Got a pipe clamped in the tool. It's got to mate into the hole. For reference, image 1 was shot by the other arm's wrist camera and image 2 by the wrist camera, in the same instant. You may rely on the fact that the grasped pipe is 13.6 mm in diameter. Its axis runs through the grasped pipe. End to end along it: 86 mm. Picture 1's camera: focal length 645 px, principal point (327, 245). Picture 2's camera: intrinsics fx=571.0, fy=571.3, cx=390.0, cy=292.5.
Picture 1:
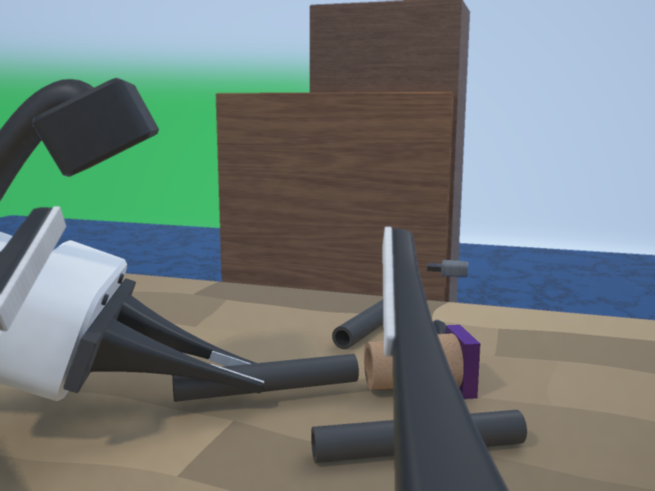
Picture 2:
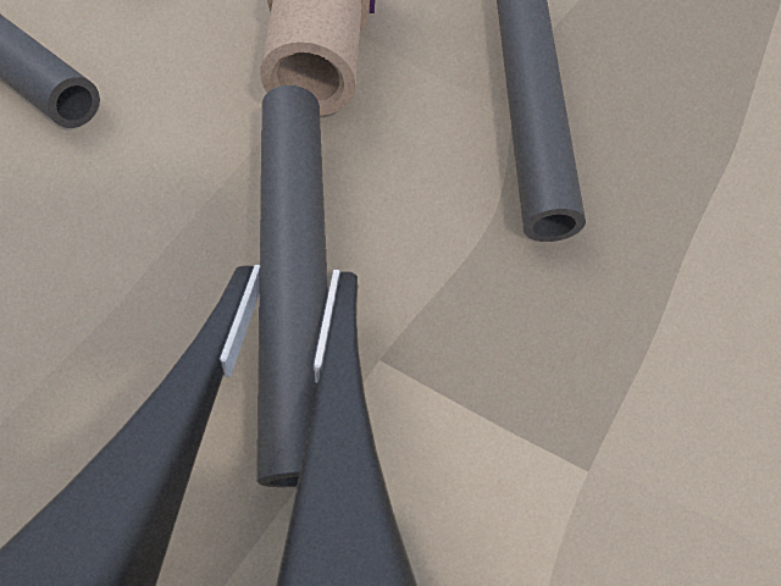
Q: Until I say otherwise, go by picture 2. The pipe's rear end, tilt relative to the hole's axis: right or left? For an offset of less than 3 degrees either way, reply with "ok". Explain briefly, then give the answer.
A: Tip at (290, 107)
50 mm back along its center line: (294, 294)
If it were straight, that would be at (263, 295)
The difference has a component of 30.0 px right
At about 5.11 px/mm, that's 30.0 / 5.11 = 5.9 mm
Its rear end leans asin(5.9 / 50) = 7° that way, so its tip points left
So: right
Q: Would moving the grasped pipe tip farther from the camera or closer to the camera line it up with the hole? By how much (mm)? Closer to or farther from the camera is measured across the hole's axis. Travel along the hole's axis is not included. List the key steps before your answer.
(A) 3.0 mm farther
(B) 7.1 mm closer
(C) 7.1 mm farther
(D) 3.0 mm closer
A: Picture 2: tip at (290, 107), hole at (308, 81)
Picture 1: tip at (354, 367), hole at (368, 365)
Let g be the gap along the axis, d the offset away from picture 2's camera, and s the offset to the right in picture 2
s ≈ -3.2 mm
In picture 2 it looks 6.4 mm out along the axis: 0.7 g + 0.71 d + 0.01 s = 6.4
In picture 1 it looks 6.9 mm out along the axis: 0.98 g + 0.12 d - 0.16 s = 6.9
Solving: g = 6.2 mm, d = 3.0 mm
So: D
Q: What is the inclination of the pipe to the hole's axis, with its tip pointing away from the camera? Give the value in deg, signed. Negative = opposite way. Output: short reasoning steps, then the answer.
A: Tip at (290, 107)
50 mm back along its center line: (294, 294)
If it were straight, that would be at (263, 295)
The difference has a component of 3.3 px closer to the camera
At about 2.13 px/mm, that's 3.3 / 2.13 = 1.5 mm
Its rear end leans asin(1.5 / 50) = 2° that way, so its tip points farther from the camera
So: 2
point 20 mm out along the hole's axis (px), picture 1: (327, 368)
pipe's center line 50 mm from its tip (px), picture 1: (252, 378)
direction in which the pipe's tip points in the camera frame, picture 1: [0.96, -0.05, 0.26]
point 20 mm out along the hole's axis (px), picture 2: (299, 147)
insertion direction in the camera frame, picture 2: [0.03, -0.90, 0.44]
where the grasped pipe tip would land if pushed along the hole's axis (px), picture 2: (293, 88)
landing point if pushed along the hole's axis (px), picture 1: (367, 366)
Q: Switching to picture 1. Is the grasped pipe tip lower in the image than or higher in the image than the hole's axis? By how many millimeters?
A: lower, 0.5 mm
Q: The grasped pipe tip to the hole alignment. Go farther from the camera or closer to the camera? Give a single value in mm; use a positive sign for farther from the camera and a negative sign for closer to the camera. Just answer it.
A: -4.3
